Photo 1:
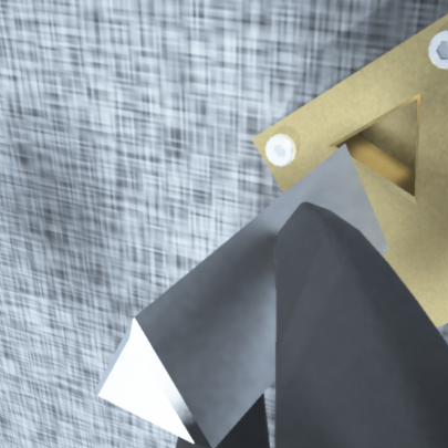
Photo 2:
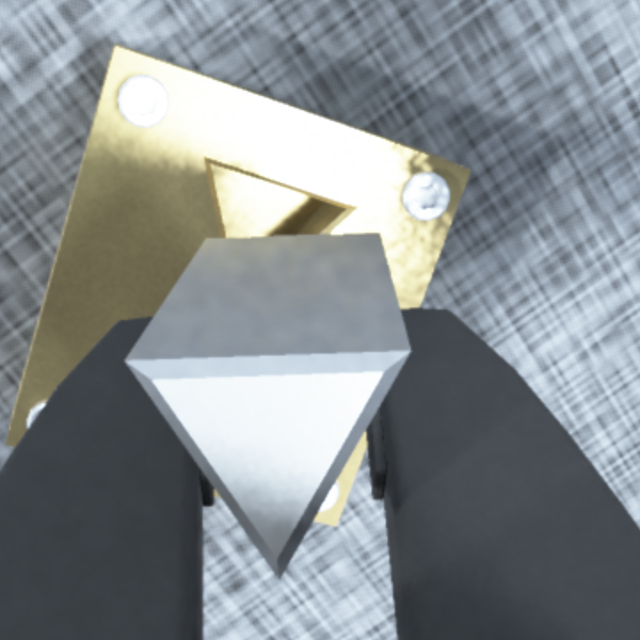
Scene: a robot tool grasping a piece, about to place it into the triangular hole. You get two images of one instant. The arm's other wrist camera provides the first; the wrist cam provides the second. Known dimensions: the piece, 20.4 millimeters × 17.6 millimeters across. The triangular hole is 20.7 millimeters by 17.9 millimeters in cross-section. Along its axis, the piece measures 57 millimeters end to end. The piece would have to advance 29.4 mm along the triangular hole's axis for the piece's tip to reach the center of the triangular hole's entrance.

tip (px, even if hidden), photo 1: x=344, y=201
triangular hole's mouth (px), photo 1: x=387, y=149
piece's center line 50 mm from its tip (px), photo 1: x=172, y=363
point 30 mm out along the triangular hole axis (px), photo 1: x=340, y=196
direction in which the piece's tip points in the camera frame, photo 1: [0.52, -0.55, 0.65]
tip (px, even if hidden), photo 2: x=295, y=283
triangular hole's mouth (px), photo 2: x=267, y=227
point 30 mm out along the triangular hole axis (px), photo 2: x=302, y=275
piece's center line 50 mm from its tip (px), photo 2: x=275, y=411
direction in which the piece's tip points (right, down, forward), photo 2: [0.03, -0.32, 0.95]
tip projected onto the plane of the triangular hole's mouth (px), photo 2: x=262, y=235
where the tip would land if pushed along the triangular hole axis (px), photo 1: x=388, y=155
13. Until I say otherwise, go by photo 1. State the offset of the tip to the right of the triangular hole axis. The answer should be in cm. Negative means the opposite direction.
0.0
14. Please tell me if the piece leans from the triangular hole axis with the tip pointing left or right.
right
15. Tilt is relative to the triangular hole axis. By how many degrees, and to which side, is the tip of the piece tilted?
8° to the right
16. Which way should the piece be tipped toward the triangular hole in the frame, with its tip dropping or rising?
dropping
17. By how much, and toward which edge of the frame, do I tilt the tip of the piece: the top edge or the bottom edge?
7° toward the bottom edge
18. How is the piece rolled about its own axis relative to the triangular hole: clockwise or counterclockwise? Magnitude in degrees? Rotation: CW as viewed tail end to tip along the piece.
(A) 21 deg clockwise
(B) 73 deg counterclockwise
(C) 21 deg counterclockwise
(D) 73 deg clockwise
C
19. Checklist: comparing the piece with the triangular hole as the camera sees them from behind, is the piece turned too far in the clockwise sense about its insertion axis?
No
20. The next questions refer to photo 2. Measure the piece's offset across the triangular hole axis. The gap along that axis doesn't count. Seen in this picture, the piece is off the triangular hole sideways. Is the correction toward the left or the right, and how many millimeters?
Toward the right, 1 mm
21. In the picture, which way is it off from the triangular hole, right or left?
left
